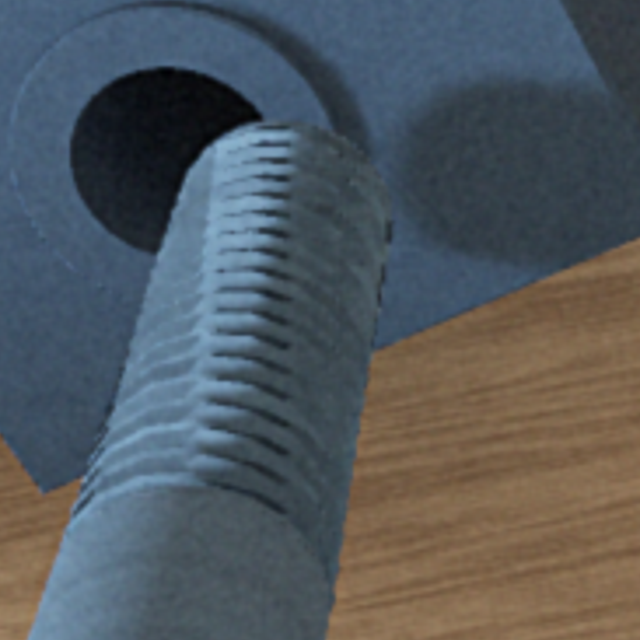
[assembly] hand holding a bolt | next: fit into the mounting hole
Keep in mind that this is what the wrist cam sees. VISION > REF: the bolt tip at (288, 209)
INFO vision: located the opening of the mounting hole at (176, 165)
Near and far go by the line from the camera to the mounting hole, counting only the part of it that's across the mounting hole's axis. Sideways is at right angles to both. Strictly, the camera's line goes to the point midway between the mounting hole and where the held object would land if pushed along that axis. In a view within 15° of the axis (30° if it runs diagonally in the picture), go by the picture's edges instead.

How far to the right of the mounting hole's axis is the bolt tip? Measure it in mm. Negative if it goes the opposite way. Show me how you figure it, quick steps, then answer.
Leading end at (288, 209), mounting hole at (176, 165)
Gap along the axis ≈ 9.7 mm
Pushed straight in, it lands at (305, 165)
Its miss has a component of 118.2 px to the right
Scale that way ≈ 10.44 px/mm
Offset = 118.2 / 10.44 = 11.3 mm
So: +11.3
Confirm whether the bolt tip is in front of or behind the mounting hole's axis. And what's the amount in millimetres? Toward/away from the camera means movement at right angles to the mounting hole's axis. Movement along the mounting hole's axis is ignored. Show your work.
Leading end at (288, 209), mounting hole at (176, 165)
Gap along the axis ≈ 9.7 mm
Pushed straight in, it lands at (305, 165)
Its miss has a component of 51.5 px toward the viewer
Scale that way ≈ 9.15 px/mm
Offset = 51.5 / 9.15 = 5.6 mm
So: In front, 5.6 mm
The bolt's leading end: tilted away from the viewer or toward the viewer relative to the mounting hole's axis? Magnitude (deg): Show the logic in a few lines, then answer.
If it were straight, the bolt would be seen about 28° from end-on
It's seen about 29° from end-on
Its back end leans 29 - 28 = 1° away from the viewer, so its leading end points toward the viewer
So: Toward, 1 degree
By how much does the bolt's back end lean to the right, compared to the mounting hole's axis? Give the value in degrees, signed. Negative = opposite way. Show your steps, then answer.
Leading end at (288, 209)
50 mm back along its center line: (206, 538)
If it were straight, that would be at (170, 515)
The difference has a component of 42.1 px to the right
At about 13.89 px/mm, that's 42.1 / 13.89 = 3.0 mm
Its back end leans asin(3.0 / 50) = 3° that way, so its leading end points to the left
So: +3
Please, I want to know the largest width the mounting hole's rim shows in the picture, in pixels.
217 px
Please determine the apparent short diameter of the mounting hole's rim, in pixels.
187 px
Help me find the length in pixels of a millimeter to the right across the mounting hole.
10.5
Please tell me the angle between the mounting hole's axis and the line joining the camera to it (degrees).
28 degrees
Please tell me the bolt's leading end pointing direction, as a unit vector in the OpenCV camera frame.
[-0.03, -0.45, 0.89]
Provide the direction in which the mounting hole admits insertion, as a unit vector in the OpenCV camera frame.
[0.02, -0.42, 0.91]
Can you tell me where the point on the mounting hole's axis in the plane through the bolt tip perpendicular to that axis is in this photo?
(153, 209)
